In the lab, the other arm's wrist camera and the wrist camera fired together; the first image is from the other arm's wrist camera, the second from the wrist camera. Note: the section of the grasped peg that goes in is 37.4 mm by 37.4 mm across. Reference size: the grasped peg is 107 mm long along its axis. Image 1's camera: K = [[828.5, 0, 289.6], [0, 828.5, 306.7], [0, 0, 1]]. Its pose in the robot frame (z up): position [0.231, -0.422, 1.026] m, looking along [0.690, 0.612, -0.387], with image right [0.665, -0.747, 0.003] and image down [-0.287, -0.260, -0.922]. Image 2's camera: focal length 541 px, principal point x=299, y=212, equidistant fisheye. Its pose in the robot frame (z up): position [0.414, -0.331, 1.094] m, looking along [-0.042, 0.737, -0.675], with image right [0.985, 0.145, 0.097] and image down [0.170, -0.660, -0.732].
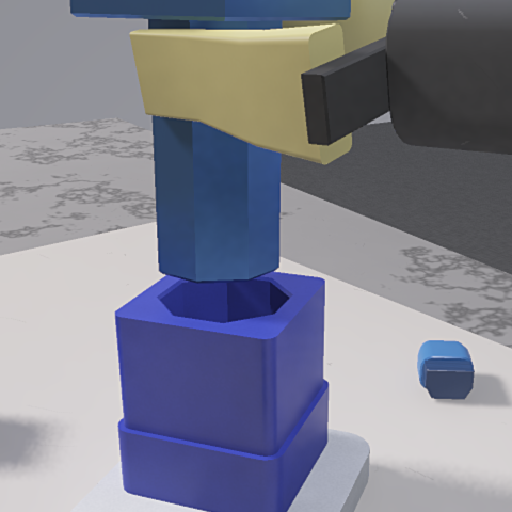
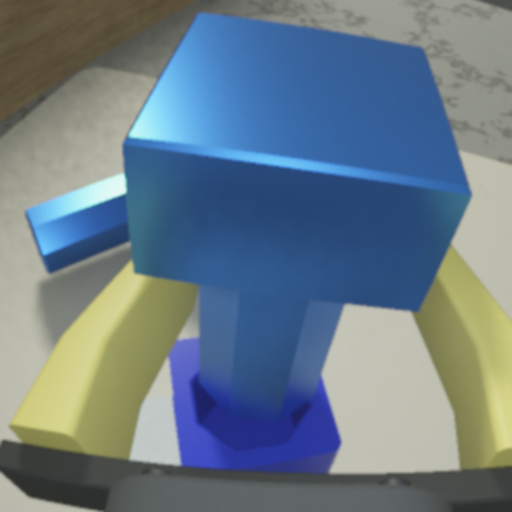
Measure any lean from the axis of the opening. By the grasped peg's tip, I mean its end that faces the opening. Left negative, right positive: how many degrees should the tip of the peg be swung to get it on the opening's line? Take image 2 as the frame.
3°

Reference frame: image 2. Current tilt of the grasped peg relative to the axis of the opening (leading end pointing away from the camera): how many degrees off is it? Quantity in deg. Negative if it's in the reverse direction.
-1

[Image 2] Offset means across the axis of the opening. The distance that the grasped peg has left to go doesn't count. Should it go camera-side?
Yes.

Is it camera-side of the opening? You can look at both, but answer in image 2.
No.
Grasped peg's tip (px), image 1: x=217, y=265
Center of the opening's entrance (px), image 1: x=225, y=295
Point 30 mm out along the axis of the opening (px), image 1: x=222, y=204
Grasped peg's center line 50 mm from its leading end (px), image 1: x=215, y=104
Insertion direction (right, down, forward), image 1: [0.00, 0.92, 0.39]
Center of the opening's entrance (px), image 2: x=250, y=394
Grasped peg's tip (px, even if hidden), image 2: x=258, y=371
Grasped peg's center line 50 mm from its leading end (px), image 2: x=274, y=273
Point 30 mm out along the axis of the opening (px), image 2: x=252, y=347
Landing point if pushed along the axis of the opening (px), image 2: x=257, y=384
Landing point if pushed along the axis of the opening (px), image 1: x=218, y=290
